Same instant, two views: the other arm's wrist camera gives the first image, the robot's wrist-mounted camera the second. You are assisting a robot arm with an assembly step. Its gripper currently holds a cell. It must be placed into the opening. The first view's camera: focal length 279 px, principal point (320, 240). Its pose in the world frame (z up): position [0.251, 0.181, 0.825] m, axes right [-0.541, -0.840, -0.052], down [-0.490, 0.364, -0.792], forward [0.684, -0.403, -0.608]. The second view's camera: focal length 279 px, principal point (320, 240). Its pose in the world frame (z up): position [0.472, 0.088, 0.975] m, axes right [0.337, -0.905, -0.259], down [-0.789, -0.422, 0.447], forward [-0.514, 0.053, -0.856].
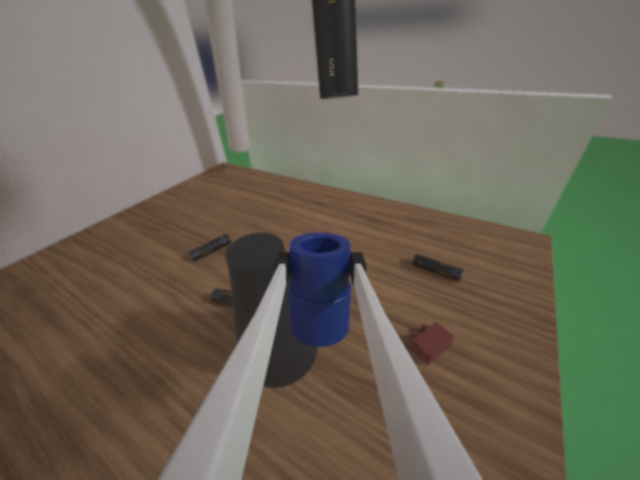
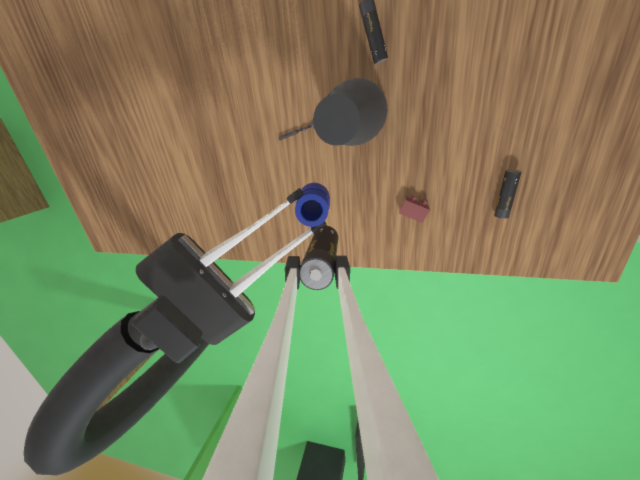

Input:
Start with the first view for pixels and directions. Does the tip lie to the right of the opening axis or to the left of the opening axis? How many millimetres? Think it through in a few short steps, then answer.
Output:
Tip at (339, 97), opening at (319, 243)
Gap along the axis ≈ 70.7 mm
Pushed straight in, it lands at (335, 235)
Its miss has a component of 15.7 px to the right
Scale that way ≈ 1.8 px/mm
Offset = 15.7 / 1.8 = 8.7 mm
=> right, 8.7 mm

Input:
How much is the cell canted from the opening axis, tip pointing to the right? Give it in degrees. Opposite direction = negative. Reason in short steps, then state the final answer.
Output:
Tip at (339, 97)
30 mm back along its center line: (334, 19)
If it were straight, that would be at (341, 19)
The difference has a component of 6.5 px to the left
At about 2.32 px/mm, that's 6.5 / 2.32 = 2.8 mm
Its tail end leans asin(2.8 / 30) = 5° that way, so its tip points to the right
=> +5

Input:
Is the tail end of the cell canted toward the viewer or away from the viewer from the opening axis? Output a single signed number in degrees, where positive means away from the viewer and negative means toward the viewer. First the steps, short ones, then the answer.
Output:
If it were straight, the cell would be seen about 94° from end-on
It's seen about 92° from end-on
Its tail end leans 94 - 92 = 2° toward the viewer, so its tip points away from the viewer
=> -2

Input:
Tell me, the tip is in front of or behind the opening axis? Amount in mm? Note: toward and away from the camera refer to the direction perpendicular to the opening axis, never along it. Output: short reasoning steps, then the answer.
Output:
The first view: tip at (339, 97), opening at (319, 243)
The second view: tip at (326, 237), opening at (311, 210)
Let g be the gap along the axis, d the offset away from the first view's camera, and s the offset to the right in the first view
s ≈ 8.7 mm
In the first view it looks 69.3 mm out along the axis: 0.91 g + 0.41 d - 0.01 s = 69.3
In the second view it looks 16.7 mm out along the axis: 0.27 g - 0.7 d + 0.66 s = 16.7
Solving: g = 71.0 mm, d = 11.7 mm
=> behind, 11.7 mm

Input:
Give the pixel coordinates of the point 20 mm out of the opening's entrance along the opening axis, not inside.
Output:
(320, 207)

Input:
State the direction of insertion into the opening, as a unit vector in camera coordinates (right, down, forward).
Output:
[0.00, 0.92, 0.39]

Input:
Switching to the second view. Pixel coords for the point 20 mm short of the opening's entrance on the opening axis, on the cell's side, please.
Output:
(310, 216)

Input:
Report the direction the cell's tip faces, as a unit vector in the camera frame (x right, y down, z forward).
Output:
[0.10, -0.30, 0.95]

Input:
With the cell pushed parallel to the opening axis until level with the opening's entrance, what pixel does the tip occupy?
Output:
(326, 211)

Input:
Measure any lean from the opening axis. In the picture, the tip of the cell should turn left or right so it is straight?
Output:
left

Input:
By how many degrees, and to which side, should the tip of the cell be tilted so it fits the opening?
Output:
4° to the left
